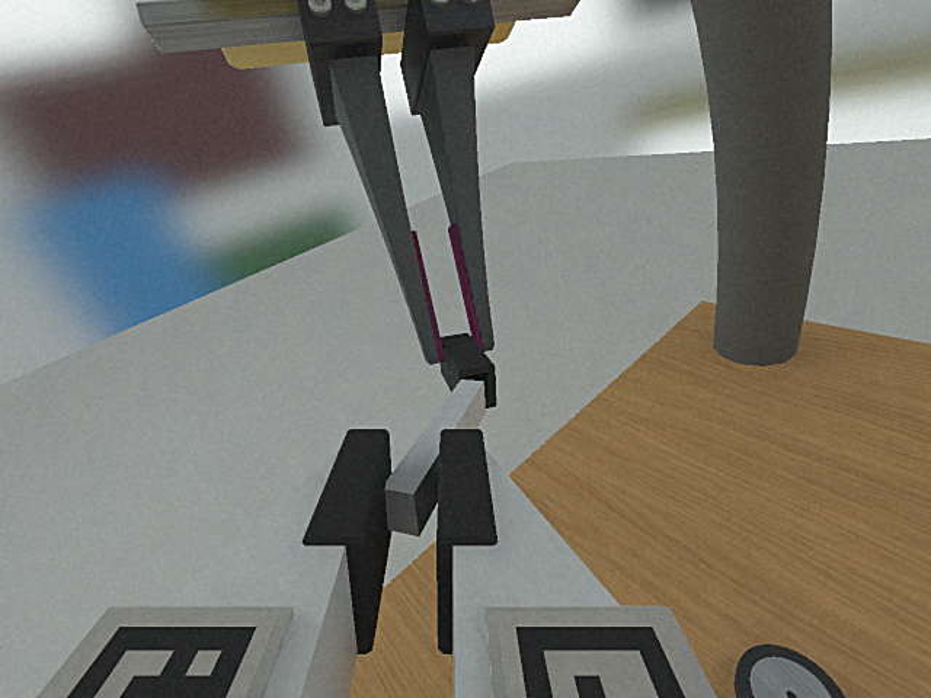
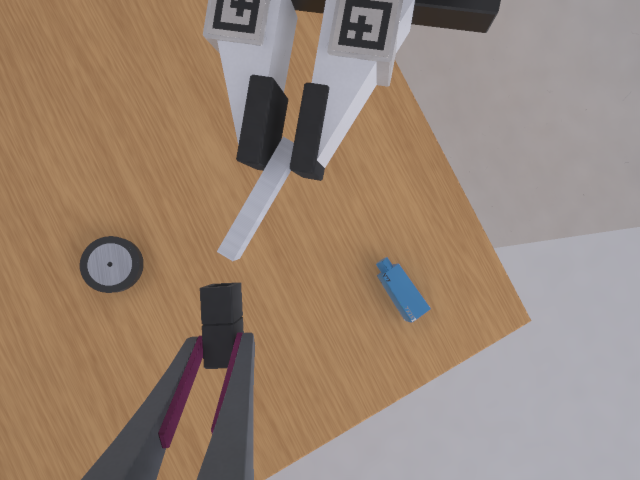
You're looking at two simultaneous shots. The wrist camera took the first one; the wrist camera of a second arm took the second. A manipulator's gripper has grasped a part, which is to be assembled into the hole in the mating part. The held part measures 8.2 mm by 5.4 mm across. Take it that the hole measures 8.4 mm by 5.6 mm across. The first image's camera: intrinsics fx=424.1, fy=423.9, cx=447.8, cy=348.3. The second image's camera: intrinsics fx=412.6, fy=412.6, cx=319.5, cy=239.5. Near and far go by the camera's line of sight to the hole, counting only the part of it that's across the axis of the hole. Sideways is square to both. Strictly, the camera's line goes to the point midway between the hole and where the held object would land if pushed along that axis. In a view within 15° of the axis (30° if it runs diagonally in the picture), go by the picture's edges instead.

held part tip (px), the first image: (473, 396)
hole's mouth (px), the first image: (478, 389)
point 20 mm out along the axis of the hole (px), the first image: (506, 432)
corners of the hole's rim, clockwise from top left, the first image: (466, 376), (488, 372), (489, 401), (468, 405)
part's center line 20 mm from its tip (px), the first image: (442, 445)
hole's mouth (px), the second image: (221, 285)
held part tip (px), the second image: (228, 255)
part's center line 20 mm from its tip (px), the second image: (262, 197)
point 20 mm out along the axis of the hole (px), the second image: (217, 220)
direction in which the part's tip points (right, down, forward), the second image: [-0.51, 0.86, 0.07]
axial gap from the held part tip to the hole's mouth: 9.1 mm
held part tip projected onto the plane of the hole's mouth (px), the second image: (230, 285)
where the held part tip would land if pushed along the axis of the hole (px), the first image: (462, 379)

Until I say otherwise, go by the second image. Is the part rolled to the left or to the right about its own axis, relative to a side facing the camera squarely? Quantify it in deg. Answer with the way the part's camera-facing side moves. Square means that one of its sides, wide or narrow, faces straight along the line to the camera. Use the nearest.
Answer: 11° left

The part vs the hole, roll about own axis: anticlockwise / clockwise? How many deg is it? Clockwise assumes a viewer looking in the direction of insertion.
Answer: 1° anticlockwise

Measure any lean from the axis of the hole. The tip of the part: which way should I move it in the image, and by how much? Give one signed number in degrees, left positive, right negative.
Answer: -32°

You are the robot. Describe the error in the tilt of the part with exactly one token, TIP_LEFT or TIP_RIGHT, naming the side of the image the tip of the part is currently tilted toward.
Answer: TIP_LEFT

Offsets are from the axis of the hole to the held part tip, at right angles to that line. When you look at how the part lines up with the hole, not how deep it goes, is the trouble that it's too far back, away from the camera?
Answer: No

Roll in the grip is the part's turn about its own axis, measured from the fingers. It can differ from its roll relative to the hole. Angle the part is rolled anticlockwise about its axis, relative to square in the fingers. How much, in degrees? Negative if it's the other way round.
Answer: 5

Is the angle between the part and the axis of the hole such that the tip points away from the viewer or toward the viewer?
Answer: away

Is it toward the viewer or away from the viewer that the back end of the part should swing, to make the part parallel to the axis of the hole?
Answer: away

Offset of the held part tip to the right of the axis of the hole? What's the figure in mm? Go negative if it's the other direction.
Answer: 2.6

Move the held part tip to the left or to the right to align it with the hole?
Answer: left

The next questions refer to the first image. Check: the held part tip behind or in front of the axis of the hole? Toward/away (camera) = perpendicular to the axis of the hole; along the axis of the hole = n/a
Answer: in front

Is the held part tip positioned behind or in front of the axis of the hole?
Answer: in front
